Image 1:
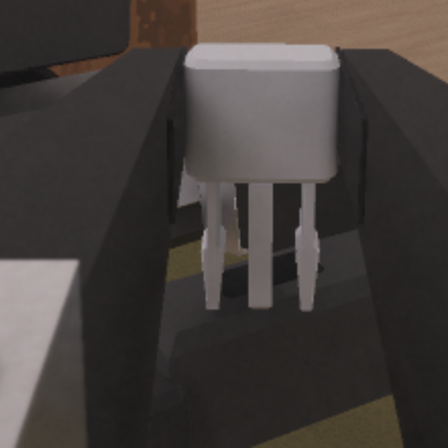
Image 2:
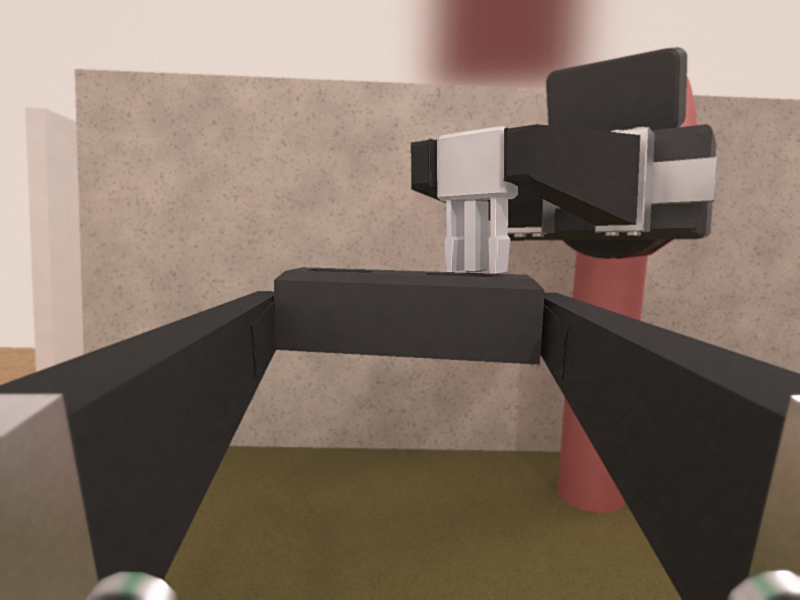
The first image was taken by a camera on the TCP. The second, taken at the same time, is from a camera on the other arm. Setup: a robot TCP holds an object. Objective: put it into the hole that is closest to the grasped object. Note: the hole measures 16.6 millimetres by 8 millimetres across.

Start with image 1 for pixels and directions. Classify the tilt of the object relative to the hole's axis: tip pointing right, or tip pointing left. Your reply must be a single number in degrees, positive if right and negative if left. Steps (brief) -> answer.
Tip at (259, 296)
30 mm back along its center line: (262, 92)
If it were straight, that would be at (253, 93)
The difference has a component of 8.4 px right
At about 7.58 px/mm, that's 8.4 / 7.58 = 1.1 mm
Its rear end leans asin(1.1 / 30) = 2° that way, so its tip points left
=> -2
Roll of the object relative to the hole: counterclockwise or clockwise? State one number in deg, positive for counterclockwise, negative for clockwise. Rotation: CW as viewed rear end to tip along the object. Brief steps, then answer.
Across its tip, its midline runs from (208, 296) to (311, 297)
Matched to the hole, that would run from (213, 308) to (304, 285)
So it's rolled about 29° clockwise
=> -29
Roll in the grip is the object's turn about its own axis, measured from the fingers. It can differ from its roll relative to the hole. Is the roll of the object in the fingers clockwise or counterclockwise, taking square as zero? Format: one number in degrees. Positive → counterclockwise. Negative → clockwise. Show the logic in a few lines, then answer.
Across its tip, its midline runs from (208, 296) to (311, 297)
Square in the fingers, that would run from (208, 297) to (311, 296)
So it's rolled about 2° clockwise
=> -2
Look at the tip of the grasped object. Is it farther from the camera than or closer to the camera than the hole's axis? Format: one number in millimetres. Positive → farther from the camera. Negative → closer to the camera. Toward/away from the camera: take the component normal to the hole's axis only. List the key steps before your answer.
Image 1: tip at (259, 296), hole at (266, 273)
Image 2: tip at (476, 271), hole at (459, 274)
Let g be the gap along the axis, d the offset away from image 1's camera, and s the offset to the right in image 1
s ≈ -1.0 mm
In image 1 it looks -3.2 mm out along the axis: 0.88 g + 0.47 d = -3.2
In image 2 it looks 1.0 mm out along the axis: 1.0 g - 0.07 d + 0.04 s = 1.0
Solving: g = 0.5 mm, d = -7.7 mm
=> -7.7
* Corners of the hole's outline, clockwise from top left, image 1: (203, 276), (300, 249), (328, 270), (228, 299)
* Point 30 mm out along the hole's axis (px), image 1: (260, 79)
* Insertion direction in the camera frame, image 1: [0.02, 0.95, 0.30]
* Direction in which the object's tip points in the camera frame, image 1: [-0.02, 0.96, 0.28]
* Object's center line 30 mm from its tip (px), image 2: (476, 155)
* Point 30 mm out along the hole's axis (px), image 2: (464, 153)
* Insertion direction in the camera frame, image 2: [-0.02, 0.99, 0.14]
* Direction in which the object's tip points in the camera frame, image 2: [0.02, 0.99, 0.13]
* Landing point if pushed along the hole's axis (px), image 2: (476, 273)
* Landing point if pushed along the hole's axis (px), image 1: (260, 299)
